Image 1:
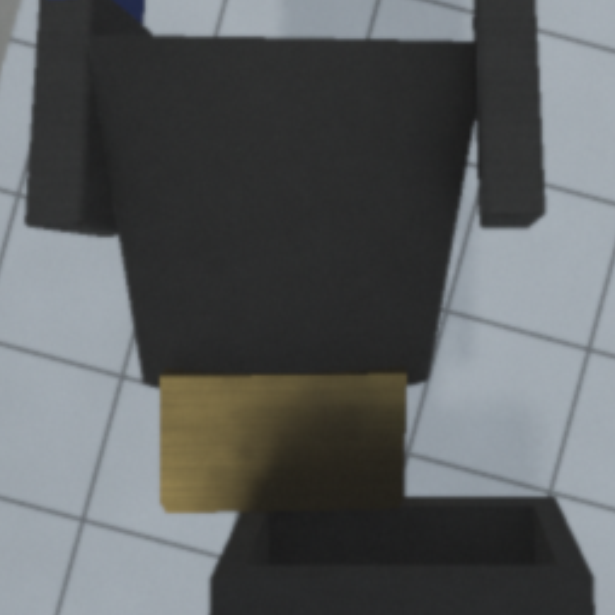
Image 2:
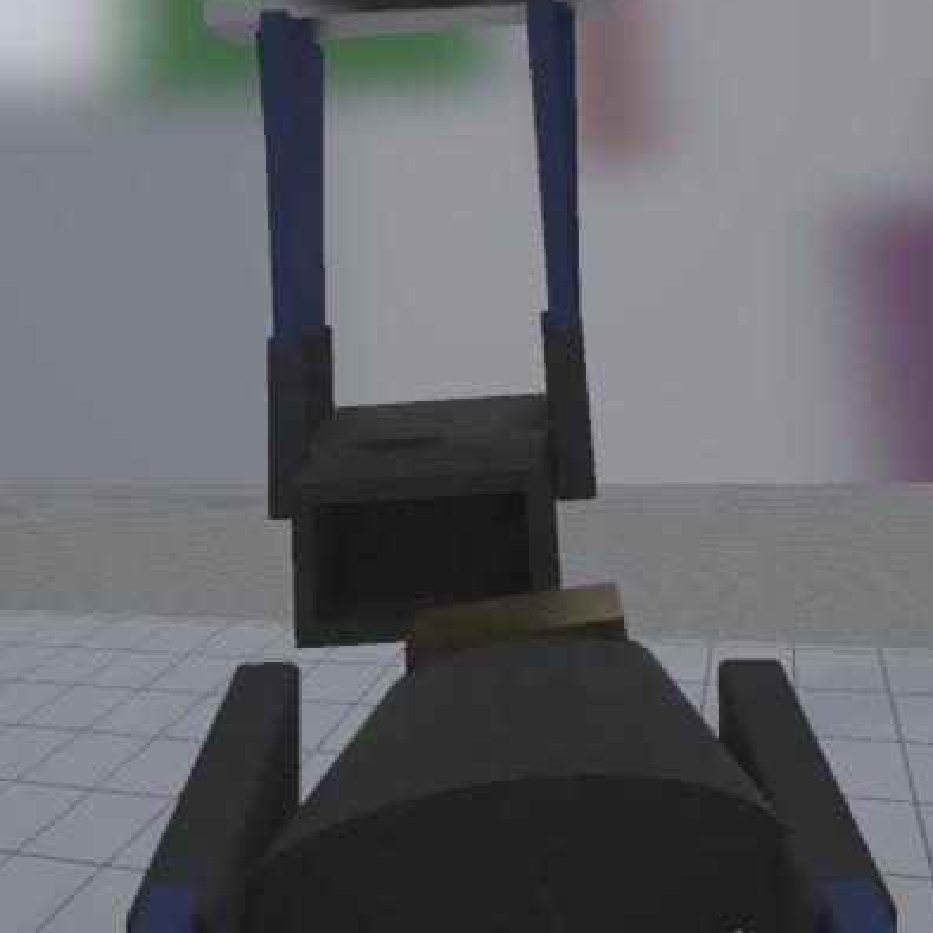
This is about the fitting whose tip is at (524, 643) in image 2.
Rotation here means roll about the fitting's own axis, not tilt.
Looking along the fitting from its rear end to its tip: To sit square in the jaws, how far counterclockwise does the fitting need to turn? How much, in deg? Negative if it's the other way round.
-7.6
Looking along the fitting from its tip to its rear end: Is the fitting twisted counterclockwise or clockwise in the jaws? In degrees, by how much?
Clockwise, 7.6 degrees
